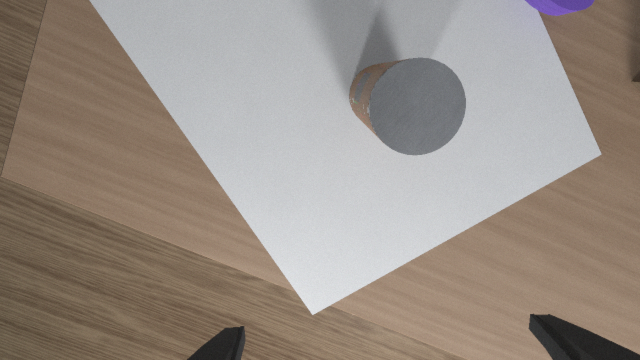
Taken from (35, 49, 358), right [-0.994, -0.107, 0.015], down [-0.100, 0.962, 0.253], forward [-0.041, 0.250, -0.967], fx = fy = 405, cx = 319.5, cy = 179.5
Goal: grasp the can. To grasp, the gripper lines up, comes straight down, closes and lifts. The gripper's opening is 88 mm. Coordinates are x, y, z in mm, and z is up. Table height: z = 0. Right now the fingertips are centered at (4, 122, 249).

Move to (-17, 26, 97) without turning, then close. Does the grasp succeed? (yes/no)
no
